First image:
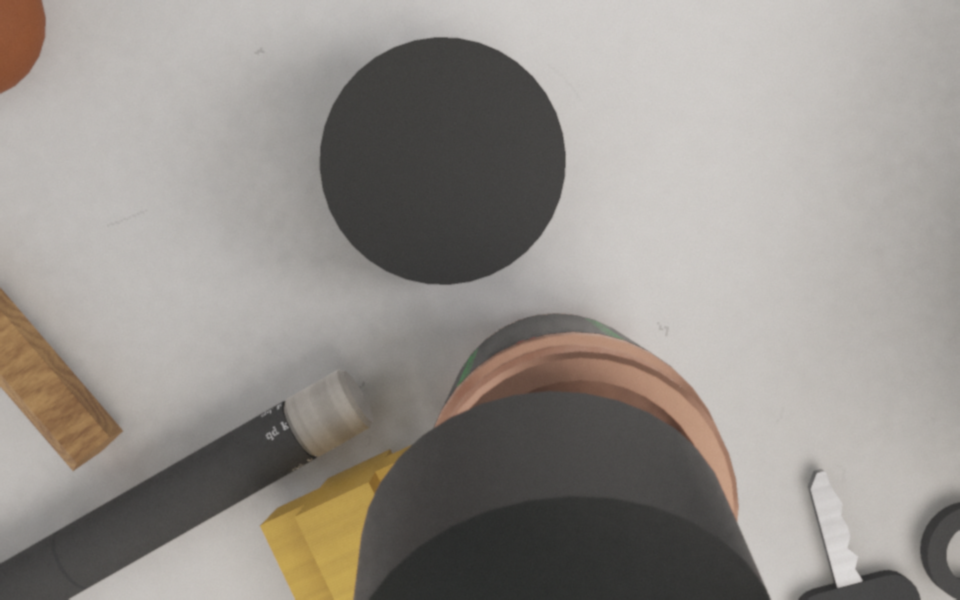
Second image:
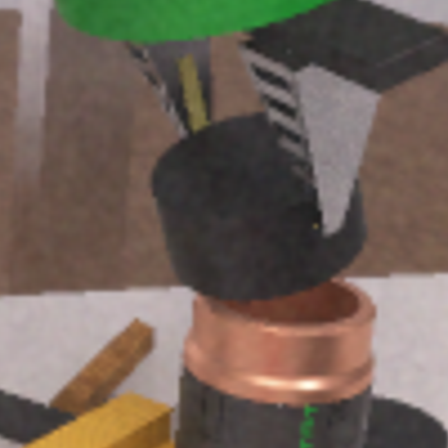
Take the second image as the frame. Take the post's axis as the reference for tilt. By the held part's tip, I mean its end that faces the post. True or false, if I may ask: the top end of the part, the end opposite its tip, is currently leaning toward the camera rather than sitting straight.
True
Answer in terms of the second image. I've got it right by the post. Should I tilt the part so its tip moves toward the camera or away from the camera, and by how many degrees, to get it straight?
Tip toward the camera, 16°
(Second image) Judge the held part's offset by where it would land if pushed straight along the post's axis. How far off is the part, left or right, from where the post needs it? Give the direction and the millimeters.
5.8 mm left
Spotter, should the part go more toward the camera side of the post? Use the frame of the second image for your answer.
Yes
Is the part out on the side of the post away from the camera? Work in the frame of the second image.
Yes
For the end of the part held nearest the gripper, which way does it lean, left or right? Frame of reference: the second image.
left
